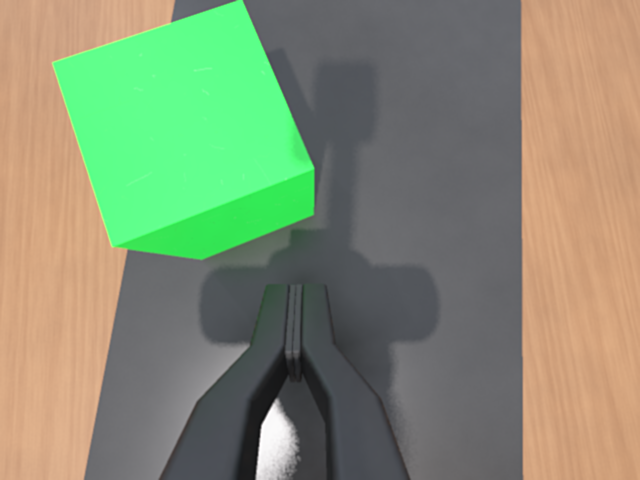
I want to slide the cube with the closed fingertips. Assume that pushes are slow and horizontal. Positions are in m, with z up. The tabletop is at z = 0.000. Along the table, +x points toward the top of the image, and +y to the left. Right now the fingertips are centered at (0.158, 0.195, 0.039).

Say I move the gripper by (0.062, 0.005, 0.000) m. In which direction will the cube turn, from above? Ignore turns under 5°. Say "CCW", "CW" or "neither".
CCW

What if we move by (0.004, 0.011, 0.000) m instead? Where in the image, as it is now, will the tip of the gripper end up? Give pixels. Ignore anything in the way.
(268, 291)

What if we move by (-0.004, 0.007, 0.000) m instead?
(277, 312)

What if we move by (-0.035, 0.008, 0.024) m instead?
(262, 439)

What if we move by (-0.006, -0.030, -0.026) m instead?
(363, 309)

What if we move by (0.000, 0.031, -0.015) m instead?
(227, 298)

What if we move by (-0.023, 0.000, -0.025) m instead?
(299, 347)

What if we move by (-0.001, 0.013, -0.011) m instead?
(267, 301)
